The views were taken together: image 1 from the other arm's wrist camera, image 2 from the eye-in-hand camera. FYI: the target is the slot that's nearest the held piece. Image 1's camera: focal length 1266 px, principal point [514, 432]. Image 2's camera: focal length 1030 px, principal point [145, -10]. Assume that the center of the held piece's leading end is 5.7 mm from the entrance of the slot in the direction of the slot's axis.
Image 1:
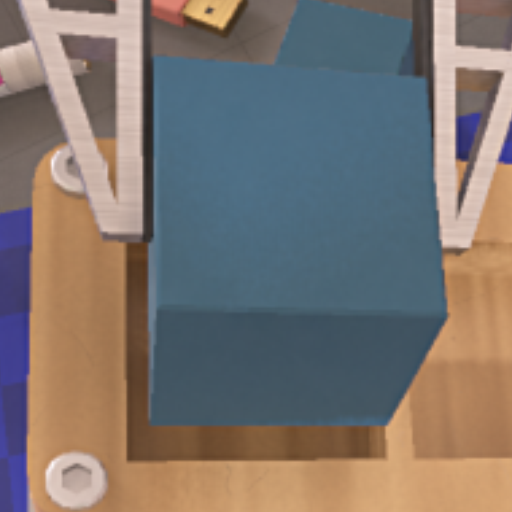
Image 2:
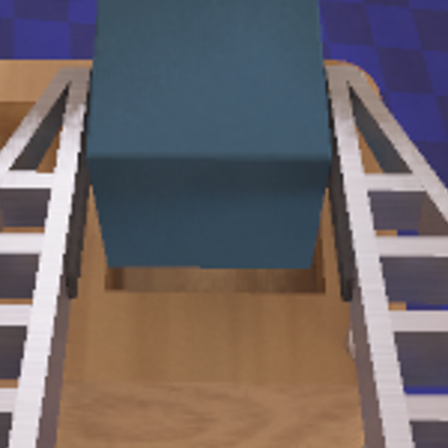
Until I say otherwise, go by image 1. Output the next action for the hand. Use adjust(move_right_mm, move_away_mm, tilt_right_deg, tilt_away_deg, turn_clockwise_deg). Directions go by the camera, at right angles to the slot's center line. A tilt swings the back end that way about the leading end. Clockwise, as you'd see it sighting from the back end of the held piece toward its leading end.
adjust(-0.7, -0.8, 0, 0, 0)
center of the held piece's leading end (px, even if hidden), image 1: [267, 319]
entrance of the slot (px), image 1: [256, 342]
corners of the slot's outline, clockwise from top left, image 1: [125, 225], [371, 236], [387, 459], [126, 461]
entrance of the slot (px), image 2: [213, 191]
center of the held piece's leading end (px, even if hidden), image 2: [207, 177]
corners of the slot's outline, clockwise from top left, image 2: [115, 102], [311, 102], [326, 294], [104, 291]
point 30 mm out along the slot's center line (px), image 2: [214, 85]
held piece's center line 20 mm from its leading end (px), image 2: [207, 107]
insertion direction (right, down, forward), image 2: [0.05, 0.61, 0.79]
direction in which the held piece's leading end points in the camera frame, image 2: [0.05, 0.60, 0.80]
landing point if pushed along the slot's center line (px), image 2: [208, 195]
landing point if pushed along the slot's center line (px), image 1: [262, 338]
